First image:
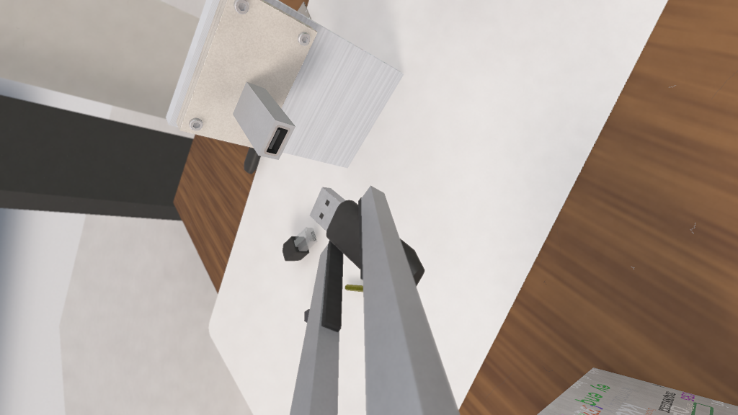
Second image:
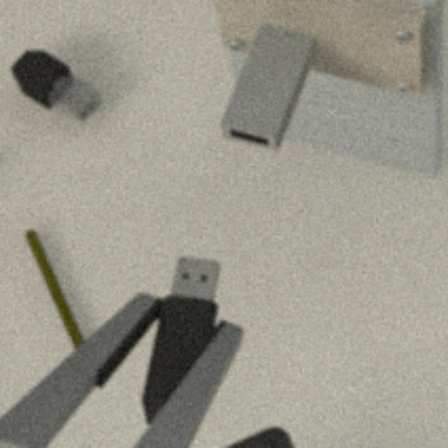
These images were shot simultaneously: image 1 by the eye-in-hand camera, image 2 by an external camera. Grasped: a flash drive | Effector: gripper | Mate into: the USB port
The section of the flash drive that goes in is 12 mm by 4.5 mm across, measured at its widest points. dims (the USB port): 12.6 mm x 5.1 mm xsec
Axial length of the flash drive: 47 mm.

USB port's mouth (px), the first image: (277, 141)
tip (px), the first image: (319, 201)
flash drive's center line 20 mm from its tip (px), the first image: (354, 231)
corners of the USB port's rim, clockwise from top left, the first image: (278, 126), (288, 129), (276, 154), (265, 151)
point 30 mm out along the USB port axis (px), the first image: (306, 182)
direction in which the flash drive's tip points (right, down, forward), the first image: [-0.65, -0.51, 0.56]
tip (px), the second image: (199, 261)
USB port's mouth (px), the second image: (249, 137)
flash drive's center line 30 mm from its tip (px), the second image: (178, 363)
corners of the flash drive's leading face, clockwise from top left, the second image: (178, 256), (219, 260), (221, 265), (180, 261)
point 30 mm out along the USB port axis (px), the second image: (214, 224)
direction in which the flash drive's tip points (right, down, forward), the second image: [0.10, -0.87, 0.49]
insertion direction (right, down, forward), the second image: [0.25, -0.79, 0.56]
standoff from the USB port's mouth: 41.9 mm
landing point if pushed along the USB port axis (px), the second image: (249, 137)
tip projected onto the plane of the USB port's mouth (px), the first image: (277, 141)

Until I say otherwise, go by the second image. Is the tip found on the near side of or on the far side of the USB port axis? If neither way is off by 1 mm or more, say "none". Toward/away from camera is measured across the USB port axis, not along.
none

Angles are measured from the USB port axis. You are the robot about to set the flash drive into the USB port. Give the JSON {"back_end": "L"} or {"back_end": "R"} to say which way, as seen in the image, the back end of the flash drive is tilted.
{"back_end": "R"}

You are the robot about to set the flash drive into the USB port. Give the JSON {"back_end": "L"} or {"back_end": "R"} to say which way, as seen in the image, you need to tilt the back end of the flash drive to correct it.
{"back_end": "L"}
